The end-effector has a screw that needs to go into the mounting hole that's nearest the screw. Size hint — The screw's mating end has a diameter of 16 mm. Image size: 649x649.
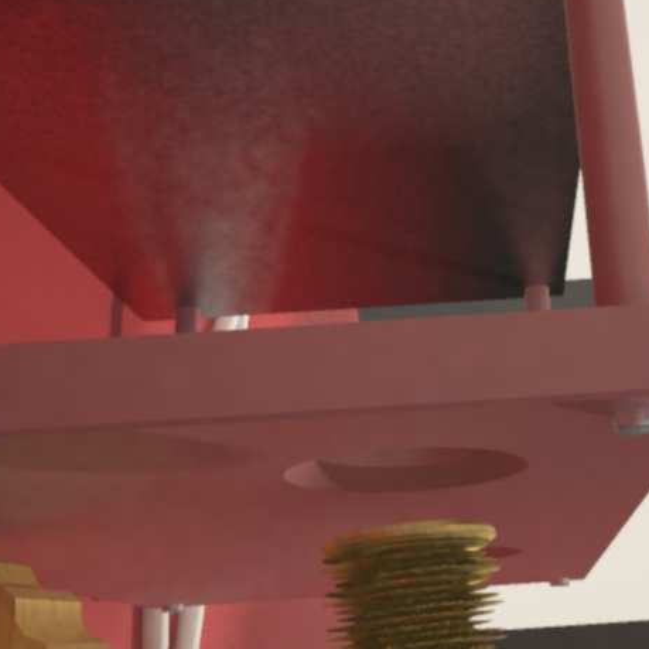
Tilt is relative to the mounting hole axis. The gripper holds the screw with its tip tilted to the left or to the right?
The tip is tilted to the left.
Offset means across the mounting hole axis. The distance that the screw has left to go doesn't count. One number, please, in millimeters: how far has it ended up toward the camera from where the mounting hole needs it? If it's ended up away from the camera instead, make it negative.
-6.0 mm
